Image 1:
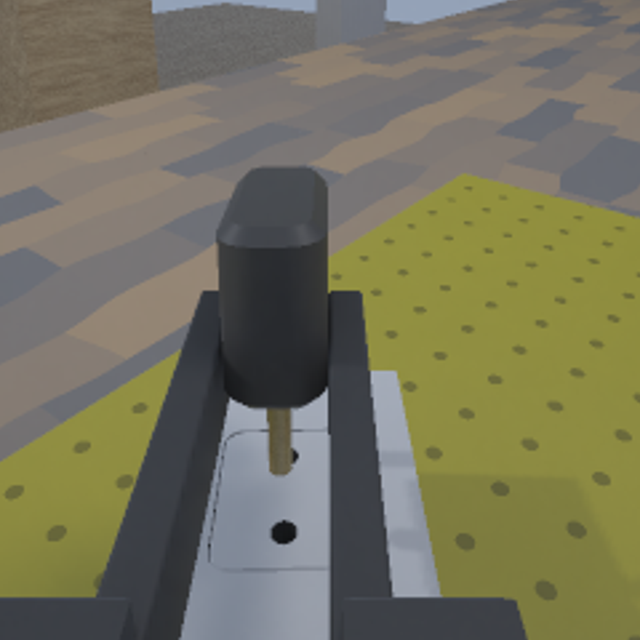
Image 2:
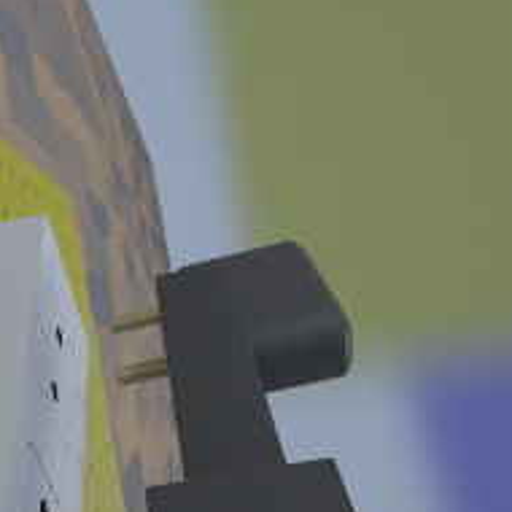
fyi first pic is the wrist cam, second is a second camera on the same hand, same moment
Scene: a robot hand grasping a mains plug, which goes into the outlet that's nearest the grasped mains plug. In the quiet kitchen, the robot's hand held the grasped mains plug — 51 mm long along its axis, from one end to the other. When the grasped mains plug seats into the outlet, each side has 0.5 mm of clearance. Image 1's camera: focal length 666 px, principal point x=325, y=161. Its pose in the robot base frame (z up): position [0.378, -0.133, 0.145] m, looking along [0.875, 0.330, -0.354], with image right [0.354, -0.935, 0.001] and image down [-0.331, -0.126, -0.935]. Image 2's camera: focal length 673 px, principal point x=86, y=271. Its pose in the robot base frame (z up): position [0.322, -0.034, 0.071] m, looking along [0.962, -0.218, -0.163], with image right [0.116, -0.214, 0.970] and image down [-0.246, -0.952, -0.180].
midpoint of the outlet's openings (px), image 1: x=285, y=491
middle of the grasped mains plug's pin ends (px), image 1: x=283, y=435
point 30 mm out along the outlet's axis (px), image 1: x=282, y=371
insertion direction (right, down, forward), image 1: [0.00, 0.94, 0.35]
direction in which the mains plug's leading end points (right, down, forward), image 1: [0.01, 0.96, 0.27]
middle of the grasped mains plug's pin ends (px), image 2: x=112, y=351
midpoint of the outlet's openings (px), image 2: x=57, y=362
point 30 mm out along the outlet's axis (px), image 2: x=180, y=342
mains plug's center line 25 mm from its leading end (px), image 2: x=215, y=327
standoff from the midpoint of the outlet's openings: 14 mm
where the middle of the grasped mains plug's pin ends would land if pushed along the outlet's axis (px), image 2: x=57, y=360
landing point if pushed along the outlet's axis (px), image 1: x=285, y=488

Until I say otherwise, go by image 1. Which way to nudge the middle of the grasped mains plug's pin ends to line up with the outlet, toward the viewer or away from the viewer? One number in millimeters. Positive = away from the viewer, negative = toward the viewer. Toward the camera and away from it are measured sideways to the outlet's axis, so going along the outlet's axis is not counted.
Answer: -1

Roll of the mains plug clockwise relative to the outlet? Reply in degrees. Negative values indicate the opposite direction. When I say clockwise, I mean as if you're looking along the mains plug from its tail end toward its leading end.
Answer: 2

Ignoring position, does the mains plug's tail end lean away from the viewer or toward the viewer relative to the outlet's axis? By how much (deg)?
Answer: 5° away

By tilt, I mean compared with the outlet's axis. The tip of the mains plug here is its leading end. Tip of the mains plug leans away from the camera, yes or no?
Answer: No
